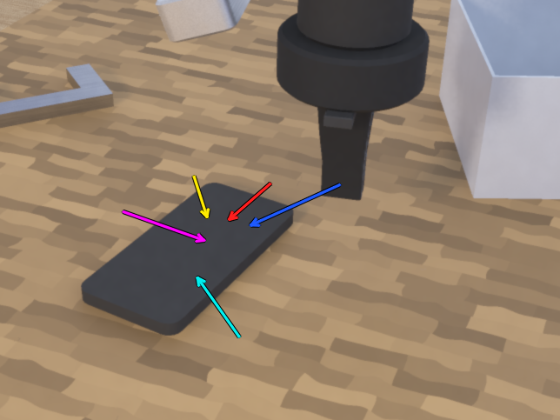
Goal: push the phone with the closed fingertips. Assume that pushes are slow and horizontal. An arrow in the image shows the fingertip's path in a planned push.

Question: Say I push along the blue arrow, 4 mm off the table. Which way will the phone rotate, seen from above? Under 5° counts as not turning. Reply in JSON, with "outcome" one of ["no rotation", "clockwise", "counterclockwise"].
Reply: {"outcome": "no rotation"}
